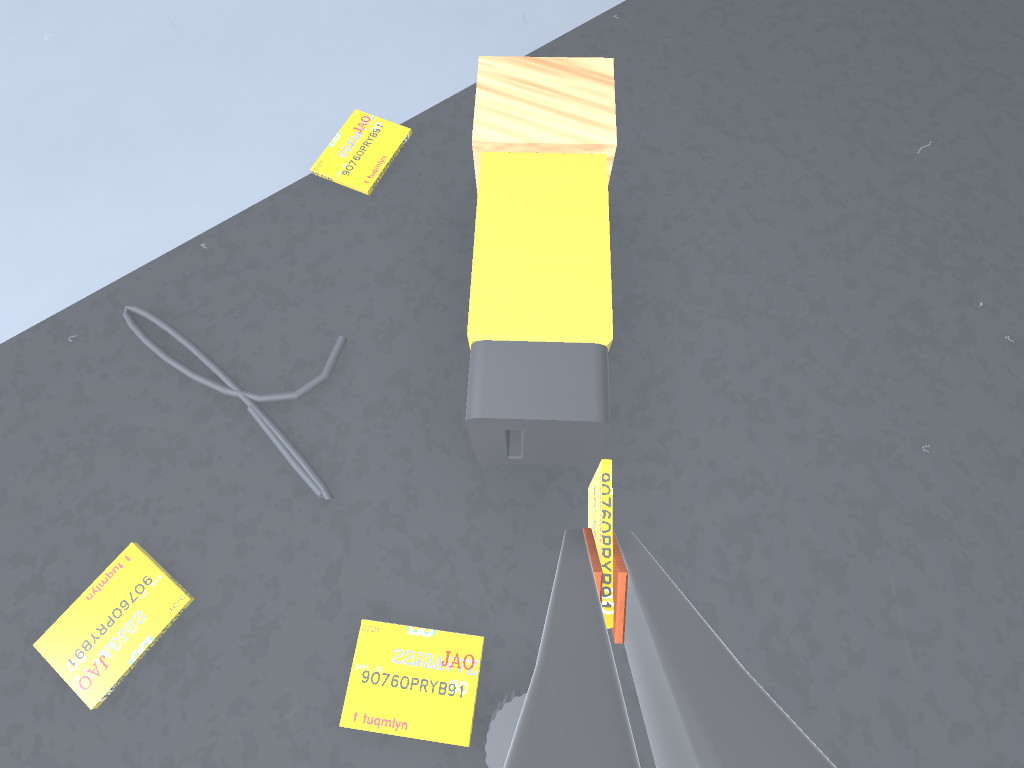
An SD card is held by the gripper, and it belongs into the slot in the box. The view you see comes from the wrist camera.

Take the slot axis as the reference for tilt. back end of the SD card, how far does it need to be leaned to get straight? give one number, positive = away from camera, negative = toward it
+4°

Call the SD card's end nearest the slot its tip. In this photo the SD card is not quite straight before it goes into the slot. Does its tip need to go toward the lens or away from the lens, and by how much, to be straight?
Toward the lens, 4°

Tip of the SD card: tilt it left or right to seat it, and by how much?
Left by 2°

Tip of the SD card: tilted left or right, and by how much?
Right by 2°

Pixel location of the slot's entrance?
[514, 445]

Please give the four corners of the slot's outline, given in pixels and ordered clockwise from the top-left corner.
[506, 430], [521, 431], [521, 458], [508, 457]

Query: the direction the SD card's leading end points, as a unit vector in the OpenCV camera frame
[0.07, -0.91, 0.42]

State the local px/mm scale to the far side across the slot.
1.1

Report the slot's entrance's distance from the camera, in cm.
13.0 cm

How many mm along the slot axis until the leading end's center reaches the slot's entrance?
7.0 mm

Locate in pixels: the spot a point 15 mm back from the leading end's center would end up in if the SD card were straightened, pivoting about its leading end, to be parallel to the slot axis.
[600, 542]

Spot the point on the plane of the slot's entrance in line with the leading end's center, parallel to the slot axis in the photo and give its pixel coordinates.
[598, 444]

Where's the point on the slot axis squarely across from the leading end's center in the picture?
[513, 474]
